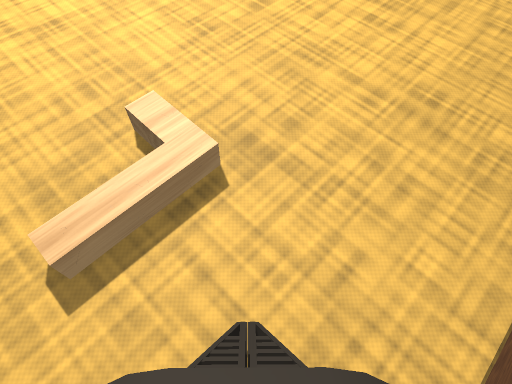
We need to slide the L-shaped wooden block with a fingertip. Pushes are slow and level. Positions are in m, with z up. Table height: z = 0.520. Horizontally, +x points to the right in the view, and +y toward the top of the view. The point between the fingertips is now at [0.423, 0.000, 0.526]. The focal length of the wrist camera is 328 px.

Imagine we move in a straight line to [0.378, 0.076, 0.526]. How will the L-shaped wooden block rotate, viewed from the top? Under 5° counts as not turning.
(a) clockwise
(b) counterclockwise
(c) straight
b

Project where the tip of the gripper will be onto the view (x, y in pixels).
[156, 160]

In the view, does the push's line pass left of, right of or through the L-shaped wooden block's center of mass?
Right of it
